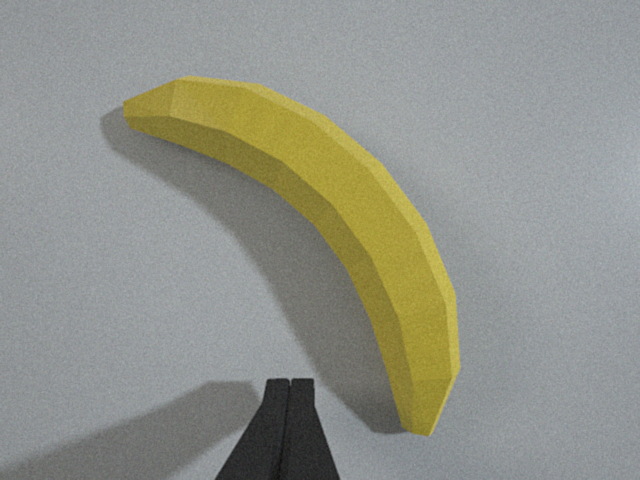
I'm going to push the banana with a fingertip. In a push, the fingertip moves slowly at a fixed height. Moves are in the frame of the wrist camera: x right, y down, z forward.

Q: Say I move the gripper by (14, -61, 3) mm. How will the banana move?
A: It slides, and turns counterclockwise by about 20° (seen from above).

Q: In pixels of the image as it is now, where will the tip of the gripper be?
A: (340, 181)

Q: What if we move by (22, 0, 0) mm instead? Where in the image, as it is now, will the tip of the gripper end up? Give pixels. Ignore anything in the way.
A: (368, 396)
